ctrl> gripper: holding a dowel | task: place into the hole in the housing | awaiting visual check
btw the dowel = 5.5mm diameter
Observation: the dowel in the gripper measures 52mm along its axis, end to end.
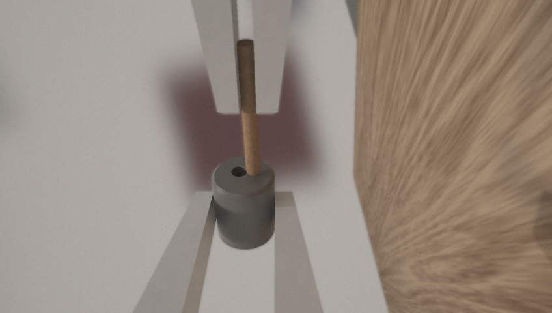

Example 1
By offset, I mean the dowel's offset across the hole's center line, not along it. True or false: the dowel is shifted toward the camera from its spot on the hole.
True
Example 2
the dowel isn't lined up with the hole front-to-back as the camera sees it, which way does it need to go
back, away from the camera
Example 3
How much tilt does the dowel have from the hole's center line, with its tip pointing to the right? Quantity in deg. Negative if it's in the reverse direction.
1
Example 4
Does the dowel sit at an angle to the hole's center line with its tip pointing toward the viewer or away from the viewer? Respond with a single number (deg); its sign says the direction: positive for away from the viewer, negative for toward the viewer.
0
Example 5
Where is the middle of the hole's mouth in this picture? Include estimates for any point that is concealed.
(239, 171)
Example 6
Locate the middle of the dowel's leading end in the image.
(253, 174)
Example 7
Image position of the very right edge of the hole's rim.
(247, 170)
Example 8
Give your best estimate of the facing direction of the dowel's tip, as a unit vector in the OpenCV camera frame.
[0.01, 0.78, 0.62]
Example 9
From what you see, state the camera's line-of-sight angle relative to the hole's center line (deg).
50
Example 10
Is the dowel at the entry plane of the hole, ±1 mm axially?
yes
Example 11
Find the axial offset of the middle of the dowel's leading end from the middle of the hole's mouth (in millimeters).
0
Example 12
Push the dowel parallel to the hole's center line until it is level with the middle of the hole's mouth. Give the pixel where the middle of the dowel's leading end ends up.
(253, 174)
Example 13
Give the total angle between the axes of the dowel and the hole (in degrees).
1
